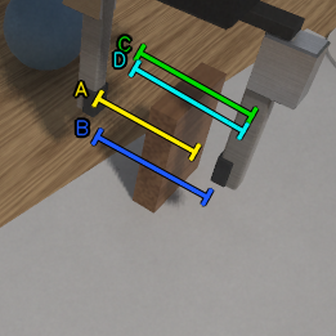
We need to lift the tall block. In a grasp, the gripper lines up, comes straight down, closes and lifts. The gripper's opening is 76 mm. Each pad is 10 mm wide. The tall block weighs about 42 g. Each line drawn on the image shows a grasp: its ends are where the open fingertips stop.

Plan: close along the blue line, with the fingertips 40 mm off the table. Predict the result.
It's held firmly, and lifts cleanly.
